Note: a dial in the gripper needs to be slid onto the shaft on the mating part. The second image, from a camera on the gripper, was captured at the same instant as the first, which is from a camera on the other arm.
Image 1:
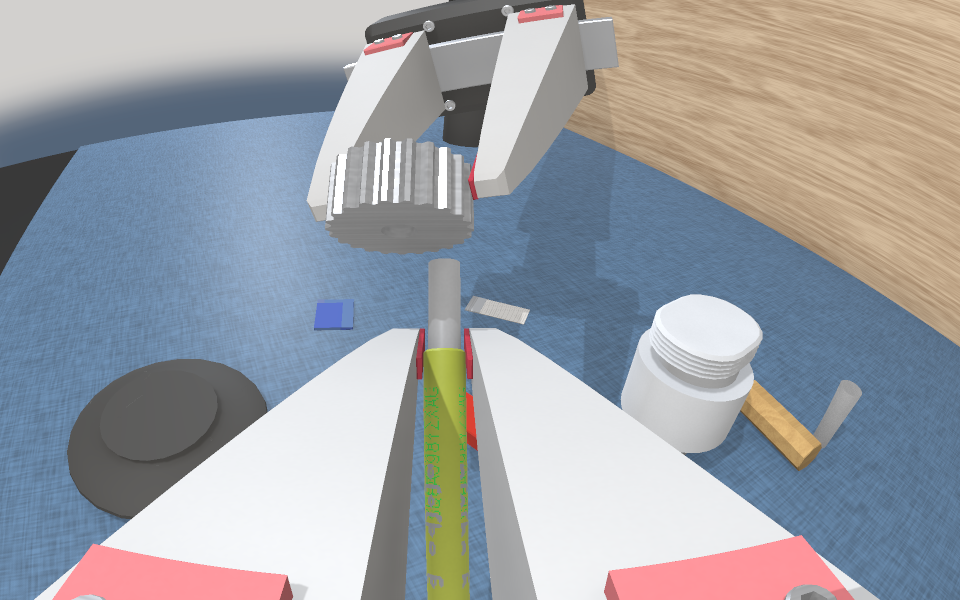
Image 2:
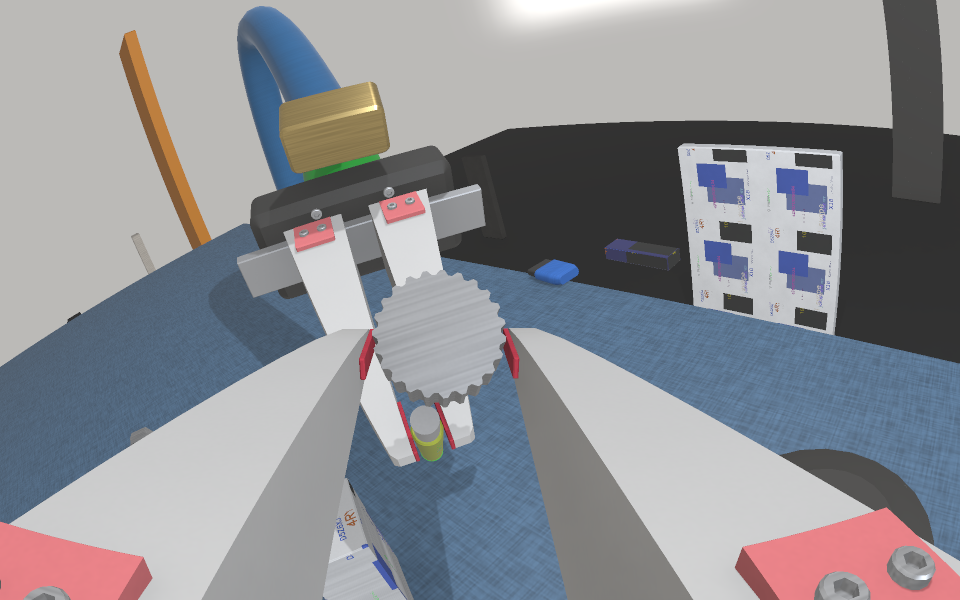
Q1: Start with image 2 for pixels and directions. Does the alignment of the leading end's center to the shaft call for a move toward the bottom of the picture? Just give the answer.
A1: Yes
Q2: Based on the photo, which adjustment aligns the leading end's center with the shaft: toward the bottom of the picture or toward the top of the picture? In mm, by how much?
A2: Down, 19.7 mm
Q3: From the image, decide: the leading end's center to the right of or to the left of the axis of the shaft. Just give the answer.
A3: Right
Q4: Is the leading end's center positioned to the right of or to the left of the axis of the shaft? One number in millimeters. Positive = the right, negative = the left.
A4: 3.4
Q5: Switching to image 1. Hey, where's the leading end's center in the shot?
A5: (399, 231)
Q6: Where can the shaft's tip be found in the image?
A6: (444, 263)
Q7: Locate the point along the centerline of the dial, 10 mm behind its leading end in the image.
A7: (400, 190)
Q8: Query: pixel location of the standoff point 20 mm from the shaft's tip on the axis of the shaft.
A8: (444, 191)
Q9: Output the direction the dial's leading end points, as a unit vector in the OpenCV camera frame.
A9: [0.02, 0.97, -0.23]
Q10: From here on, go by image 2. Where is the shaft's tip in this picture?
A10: (424, 420)
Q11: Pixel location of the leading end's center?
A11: (439, 347)
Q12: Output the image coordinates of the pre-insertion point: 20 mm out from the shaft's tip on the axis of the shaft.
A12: (422, 408)
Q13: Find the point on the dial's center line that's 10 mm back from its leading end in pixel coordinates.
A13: (439, 336)
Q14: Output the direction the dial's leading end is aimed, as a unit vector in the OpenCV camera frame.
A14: [-0.07, 0.35, 0.93]
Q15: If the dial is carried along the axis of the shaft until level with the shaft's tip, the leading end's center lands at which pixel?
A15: (439, 349)
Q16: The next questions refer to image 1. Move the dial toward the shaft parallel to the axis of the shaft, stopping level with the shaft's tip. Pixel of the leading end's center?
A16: (398, 239)
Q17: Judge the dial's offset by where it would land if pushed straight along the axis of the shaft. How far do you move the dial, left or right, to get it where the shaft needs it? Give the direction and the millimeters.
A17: 10.8 mm right
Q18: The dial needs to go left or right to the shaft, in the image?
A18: Right
